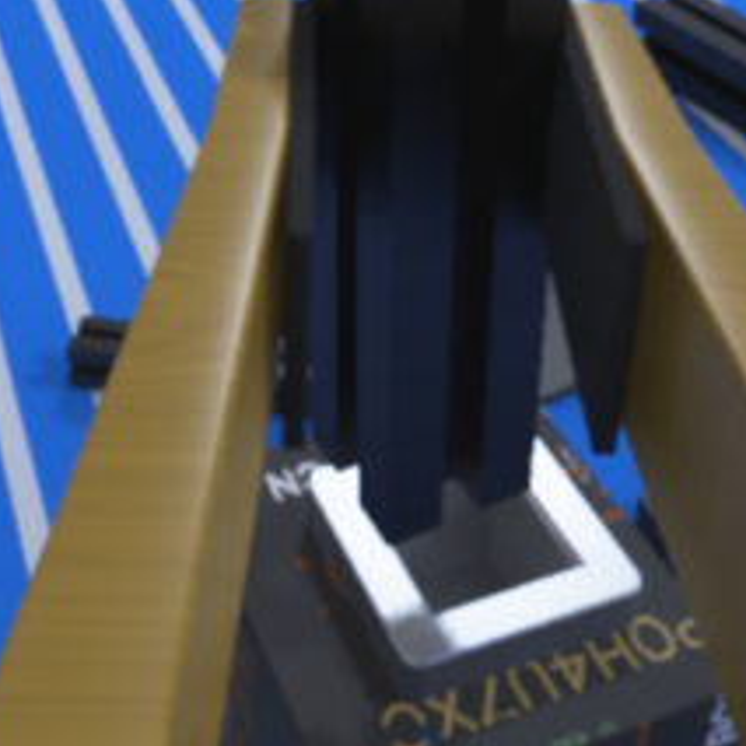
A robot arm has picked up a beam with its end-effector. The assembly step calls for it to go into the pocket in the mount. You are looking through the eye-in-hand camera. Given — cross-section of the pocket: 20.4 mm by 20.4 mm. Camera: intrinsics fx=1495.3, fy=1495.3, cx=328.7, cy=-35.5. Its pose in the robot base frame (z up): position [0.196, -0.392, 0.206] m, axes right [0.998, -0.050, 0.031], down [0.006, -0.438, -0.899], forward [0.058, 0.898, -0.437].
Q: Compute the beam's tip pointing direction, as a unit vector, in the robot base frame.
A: [0.04, 0.02, -1.00]
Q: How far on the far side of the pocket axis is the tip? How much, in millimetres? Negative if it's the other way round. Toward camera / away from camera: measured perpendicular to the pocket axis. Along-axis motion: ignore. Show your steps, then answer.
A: Tip at [418, 461], pocket at [469, 526]
Gap along the axis ≈ 16.8 mm
Pushed straight in, it lands at [411, 560]
Its miss has a component of 40.9 px closer to the camera
Scale that way ≈ 5.99 px/mm
Offset = 40.9 / 5.99 = 6.8 mm
Answer: -6.8
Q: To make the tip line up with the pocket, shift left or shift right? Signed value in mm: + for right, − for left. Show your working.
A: Tip at [418, 461], pocket at [469, 526]
Gap along the axis ≈ 16.8 mm
Pushed straight in, it lands at [411, 560]
Its miss has a component of 54.6 px left
Scale that way ≈ 7.76 px/mm
Offset = 54.6 / 7.76 = 7.0 mm
Answer: 7.0
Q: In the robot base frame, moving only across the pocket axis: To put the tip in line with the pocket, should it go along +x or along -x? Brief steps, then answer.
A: Move right ≈ 7.0 mm, along [0.98, -0.18, 0.00]
Move farther from the camera ≈ 6.8 mm, along [0.18, 0.98, 0.00]
x: 7.0 × 0.98 + 6.8 × 0.18 = 8.1 mm
Answer: +x
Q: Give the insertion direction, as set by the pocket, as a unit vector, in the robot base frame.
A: [0.00, 0.00, -1.00]
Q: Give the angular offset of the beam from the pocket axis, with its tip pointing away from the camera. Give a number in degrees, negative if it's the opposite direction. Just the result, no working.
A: 1
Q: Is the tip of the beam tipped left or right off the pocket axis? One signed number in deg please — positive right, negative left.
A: 2
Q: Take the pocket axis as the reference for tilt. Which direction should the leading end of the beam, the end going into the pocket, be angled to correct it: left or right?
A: left
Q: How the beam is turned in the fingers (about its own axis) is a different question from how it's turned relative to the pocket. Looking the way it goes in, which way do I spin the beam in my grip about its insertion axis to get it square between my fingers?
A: Clockwise
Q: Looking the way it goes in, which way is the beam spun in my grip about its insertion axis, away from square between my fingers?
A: Counterclockwise
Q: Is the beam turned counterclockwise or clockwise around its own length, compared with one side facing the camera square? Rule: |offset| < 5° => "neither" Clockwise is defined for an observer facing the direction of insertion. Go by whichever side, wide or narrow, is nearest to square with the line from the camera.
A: Counterclockwise
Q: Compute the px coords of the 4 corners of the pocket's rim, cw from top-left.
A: [366, 493], [499, 453], [577, 561], [434, 609]
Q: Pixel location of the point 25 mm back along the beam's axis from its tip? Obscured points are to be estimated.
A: [423, 301]
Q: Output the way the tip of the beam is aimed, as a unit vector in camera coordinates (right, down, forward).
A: [0.01, 0.89, 0.45]
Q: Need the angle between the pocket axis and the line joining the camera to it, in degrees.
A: 44
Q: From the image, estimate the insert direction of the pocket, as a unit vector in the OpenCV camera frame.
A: [-0.03, 0.90, 0.44]
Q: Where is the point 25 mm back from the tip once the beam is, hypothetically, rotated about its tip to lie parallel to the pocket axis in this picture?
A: [431, 298]
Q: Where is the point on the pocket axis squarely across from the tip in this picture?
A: [478, 429]
